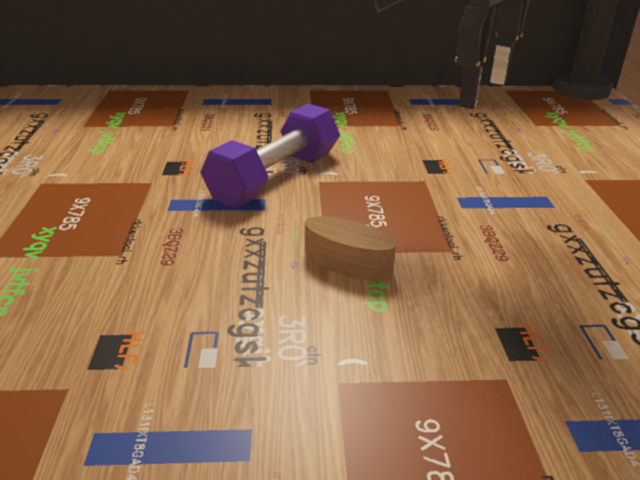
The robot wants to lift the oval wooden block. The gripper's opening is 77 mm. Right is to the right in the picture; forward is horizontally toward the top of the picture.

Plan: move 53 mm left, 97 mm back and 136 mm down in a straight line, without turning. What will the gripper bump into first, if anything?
The table
